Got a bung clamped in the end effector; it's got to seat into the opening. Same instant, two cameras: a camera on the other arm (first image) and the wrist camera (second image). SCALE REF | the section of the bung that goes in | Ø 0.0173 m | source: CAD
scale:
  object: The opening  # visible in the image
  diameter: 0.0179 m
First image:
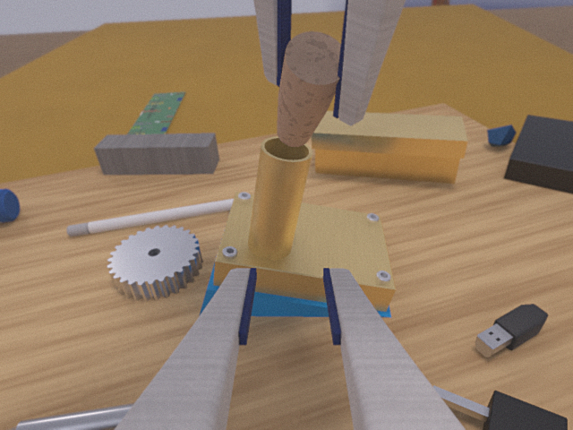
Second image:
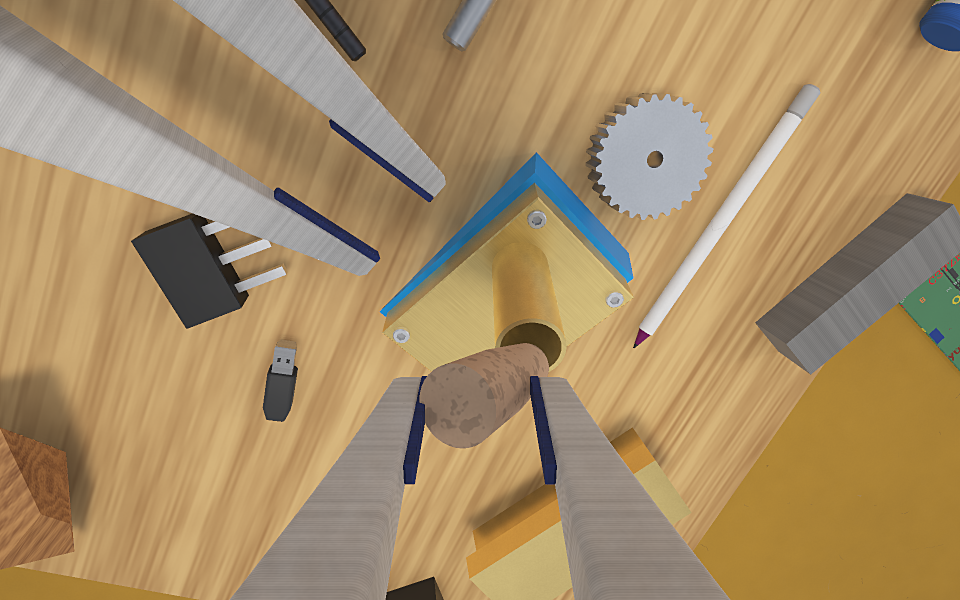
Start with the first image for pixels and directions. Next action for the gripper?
Tilt the bung's back end 3 degrees to the left and 34 degrees further from the camera, pivoting on its leading end. Shift the bung 2 mm to the left and 1 mm further from the camera. Then push it straight in.
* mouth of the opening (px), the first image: [286, 148]
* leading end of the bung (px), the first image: [293, 131]
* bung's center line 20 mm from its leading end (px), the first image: [303, 101]
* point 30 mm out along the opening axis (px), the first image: [300, 73]
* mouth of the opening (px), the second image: [530, 348]
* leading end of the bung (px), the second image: [526, 366]
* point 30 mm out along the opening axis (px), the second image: [540, 419]
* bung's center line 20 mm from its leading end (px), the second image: [497, 382]
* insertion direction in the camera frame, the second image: [0.00, -0.51, 0.86]
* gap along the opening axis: 8 mm
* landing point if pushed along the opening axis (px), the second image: [524, 349]
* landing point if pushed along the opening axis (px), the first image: [290, 150]
